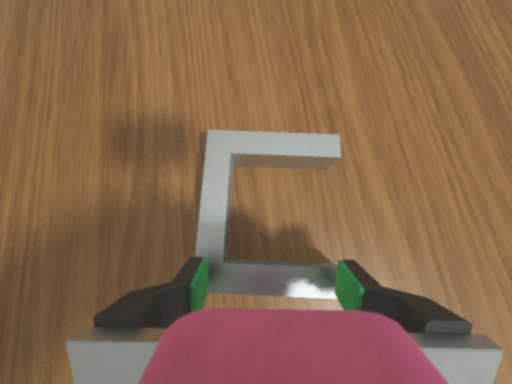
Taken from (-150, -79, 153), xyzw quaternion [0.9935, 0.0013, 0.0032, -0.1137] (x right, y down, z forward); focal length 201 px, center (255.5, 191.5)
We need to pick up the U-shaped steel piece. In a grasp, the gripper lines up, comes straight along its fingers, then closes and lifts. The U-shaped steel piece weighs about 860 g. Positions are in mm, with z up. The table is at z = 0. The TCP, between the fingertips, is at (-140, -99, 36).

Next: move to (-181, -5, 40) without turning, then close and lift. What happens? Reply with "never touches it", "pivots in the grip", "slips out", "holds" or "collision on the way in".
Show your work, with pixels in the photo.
Open fingertips: (149, 117) and (260, 119)
Their height above the table: 40 mm
Way in: clear.
Between the pads: nothing. They close 12 mm short of it.
Answer: never touches it

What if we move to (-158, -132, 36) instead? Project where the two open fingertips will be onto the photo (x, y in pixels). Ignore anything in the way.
(168, 343) and (305, 346)
